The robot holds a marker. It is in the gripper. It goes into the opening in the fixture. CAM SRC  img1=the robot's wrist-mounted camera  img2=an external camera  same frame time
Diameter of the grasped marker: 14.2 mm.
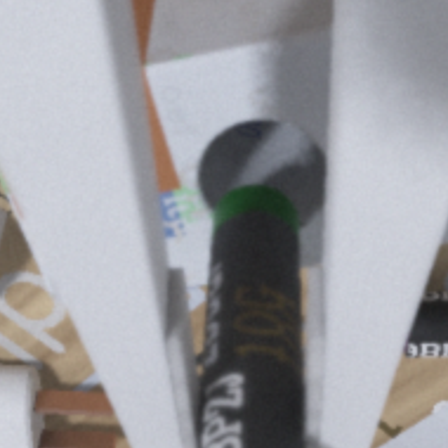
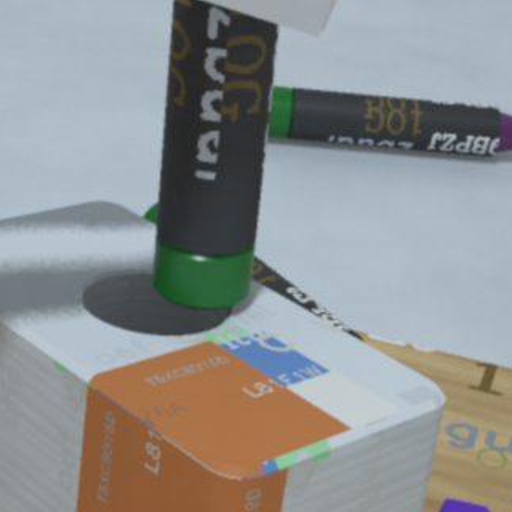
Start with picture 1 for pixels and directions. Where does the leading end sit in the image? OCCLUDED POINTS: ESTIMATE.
[255, 219]
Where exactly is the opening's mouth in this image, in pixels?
[263, 180]
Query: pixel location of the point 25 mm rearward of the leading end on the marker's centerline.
[254, 310]
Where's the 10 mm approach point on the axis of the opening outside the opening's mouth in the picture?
[263, 215]
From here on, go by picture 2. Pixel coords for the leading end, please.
[200, 290]
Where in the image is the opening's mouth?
[155, 300]
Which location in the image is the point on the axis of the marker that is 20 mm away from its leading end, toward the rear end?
[212, 161]
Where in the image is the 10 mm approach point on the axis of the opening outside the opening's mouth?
[162, 236]
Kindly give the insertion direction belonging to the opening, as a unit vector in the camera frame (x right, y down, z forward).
[-0.12, 0.90, 0.42]
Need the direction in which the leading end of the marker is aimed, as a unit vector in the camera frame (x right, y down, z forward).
[-0.09, 0.89, 0.45]
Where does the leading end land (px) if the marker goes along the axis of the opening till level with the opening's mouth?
[199, 299]
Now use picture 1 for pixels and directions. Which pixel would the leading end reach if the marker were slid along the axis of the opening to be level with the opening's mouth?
[256, 215]
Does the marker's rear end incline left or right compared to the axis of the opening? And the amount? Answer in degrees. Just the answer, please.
0°
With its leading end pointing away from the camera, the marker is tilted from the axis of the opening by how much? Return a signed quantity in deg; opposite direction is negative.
2
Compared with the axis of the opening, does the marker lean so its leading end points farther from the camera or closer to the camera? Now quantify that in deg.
2° farther
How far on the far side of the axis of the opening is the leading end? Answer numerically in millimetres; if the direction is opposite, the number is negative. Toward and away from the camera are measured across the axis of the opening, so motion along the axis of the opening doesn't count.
7
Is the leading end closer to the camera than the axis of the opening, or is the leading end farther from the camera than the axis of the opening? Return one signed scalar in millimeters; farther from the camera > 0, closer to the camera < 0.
7
